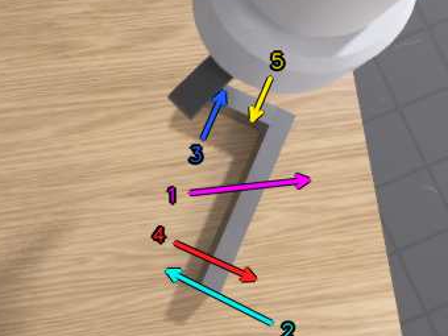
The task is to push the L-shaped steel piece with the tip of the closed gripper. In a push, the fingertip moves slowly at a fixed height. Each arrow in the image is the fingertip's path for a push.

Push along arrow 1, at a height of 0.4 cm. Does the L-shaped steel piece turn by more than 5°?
Yes
